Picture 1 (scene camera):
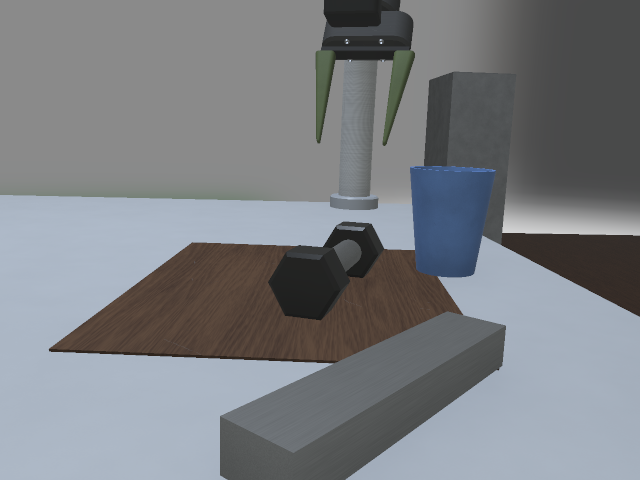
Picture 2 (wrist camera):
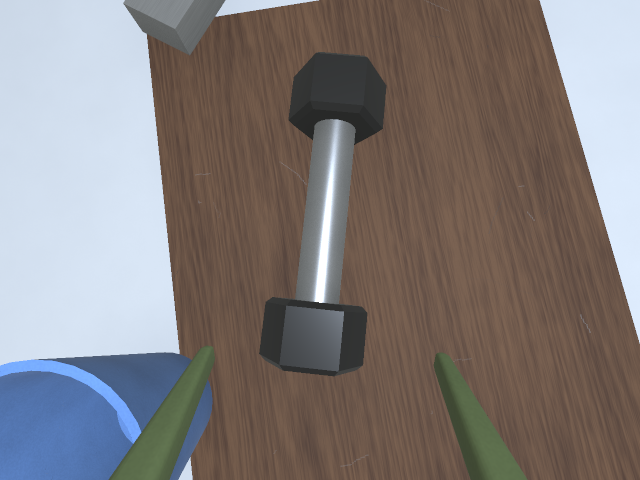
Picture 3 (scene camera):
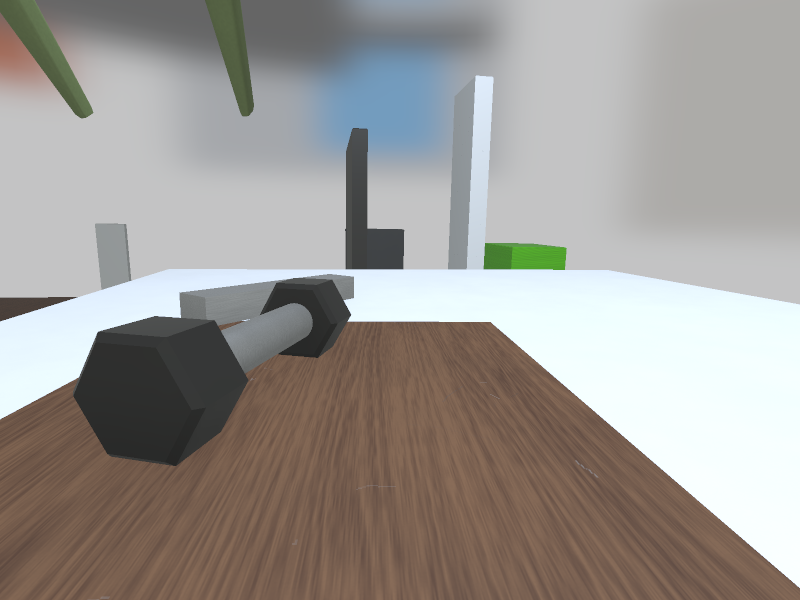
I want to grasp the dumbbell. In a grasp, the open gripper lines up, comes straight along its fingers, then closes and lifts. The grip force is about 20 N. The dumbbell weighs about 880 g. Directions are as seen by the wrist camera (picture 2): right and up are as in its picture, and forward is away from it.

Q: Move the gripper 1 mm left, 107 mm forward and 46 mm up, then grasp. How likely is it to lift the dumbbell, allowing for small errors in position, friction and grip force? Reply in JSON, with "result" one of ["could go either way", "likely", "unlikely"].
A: {"result": "could go either way"}

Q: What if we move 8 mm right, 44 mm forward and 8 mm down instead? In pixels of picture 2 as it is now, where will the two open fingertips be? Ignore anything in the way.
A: (268, 339) and (420, 344)

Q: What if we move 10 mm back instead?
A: (202, 366) and (447, 373)

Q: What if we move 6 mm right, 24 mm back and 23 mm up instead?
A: (207, 276) and (499, 283)

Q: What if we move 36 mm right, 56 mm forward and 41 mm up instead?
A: (338, 214) and (480, 218)

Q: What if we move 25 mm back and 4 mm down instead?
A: (179, 410) and (473, 420)
